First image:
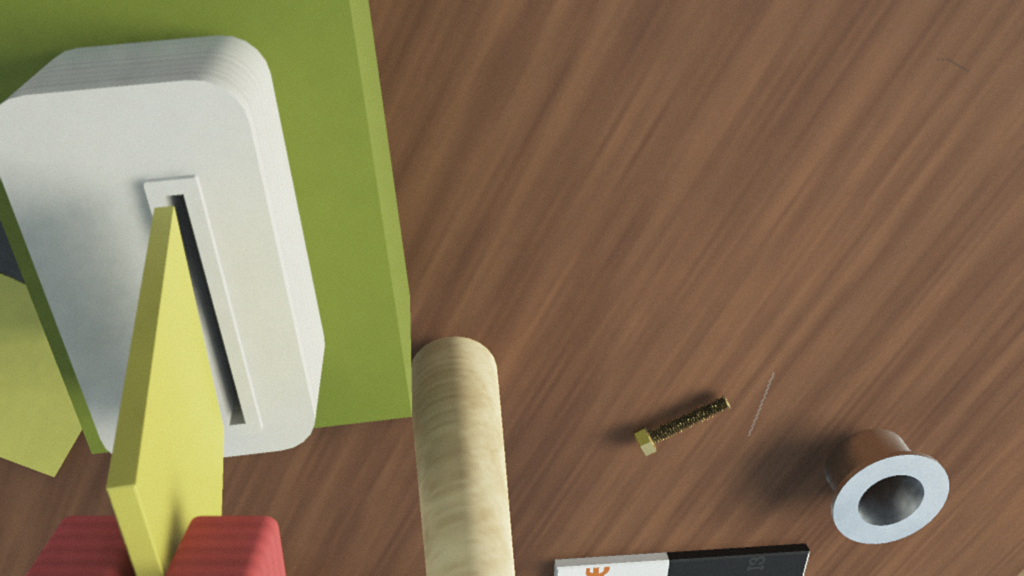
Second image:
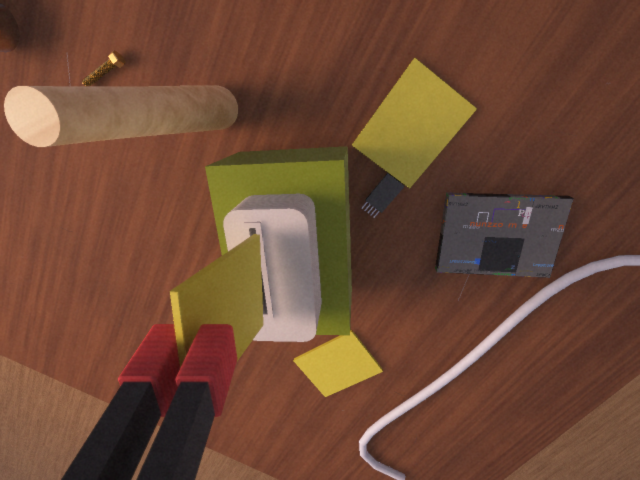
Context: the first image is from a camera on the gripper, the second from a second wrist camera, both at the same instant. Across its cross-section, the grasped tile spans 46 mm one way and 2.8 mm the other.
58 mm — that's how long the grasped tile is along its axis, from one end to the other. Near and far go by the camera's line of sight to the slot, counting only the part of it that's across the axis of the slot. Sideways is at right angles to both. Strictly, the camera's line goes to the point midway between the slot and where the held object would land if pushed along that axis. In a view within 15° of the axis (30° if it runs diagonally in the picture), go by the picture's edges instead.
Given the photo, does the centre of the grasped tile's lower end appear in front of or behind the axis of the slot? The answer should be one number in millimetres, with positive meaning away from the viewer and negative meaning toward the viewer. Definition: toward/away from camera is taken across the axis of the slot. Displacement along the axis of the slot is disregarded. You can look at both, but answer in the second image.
1
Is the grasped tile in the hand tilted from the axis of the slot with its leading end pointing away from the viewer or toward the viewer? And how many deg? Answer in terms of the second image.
0 degrees
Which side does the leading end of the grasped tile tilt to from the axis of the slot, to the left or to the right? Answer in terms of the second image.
right
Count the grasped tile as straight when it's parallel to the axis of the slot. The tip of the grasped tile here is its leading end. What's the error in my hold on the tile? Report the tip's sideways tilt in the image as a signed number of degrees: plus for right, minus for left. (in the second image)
9°
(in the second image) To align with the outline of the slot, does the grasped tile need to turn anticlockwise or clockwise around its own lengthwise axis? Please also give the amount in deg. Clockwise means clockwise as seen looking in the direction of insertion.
anticlockwise, 4 degrees
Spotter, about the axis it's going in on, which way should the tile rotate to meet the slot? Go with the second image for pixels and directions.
Counterclockwise
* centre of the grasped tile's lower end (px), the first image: [192, 327]
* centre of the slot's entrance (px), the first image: [207, 318]
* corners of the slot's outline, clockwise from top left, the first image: [163, 196], [183, 194], [245, 423], [228, 425]
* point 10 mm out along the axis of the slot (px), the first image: [196, 351]
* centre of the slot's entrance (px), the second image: [258, 273]
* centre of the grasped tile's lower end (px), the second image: [259, 281]
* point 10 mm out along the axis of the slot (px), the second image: [252, 284]
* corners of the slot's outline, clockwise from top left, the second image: [248, 228], [255, 228], [267, 314], [261, 314]
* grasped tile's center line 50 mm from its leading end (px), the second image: [197, 344]
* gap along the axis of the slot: 5 mm
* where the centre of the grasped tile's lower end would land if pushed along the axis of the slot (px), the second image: [261, 276]
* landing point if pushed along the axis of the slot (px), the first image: [197, 312]
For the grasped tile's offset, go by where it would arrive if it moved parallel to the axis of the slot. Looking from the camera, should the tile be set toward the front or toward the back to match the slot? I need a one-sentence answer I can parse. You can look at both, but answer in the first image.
It should be set toward the back.
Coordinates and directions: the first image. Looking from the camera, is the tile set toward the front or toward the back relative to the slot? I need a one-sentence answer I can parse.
It is set toward the front.
